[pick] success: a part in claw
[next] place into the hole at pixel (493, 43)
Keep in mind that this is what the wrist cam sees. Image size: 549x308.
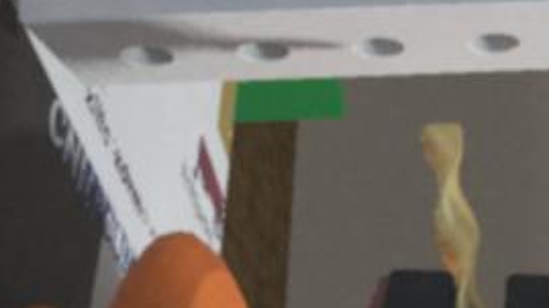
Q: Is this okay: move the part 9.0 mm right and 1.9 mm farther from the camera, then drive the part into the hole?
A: No. Tilt the part's back end 7 degrees left and 5 degrees farther from the camera, pivoting on its leading end. Then make that move, and guide it straight in.
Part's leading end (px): (440, 127)
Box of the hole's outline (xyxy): [469, 34, 518, 53]
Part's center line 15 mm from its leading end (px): (454, 217)
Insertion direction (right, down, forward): [-0.04, -0.98, 0.20]
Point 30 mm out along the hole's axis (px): (502, 225)
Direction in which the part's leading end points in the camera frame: [-0.15, -0.95, 0.28]
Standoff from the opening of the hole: 14.3 mm
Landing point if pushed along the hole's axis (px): (437, 41)
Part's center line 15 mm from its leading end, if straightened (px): (443, 220)
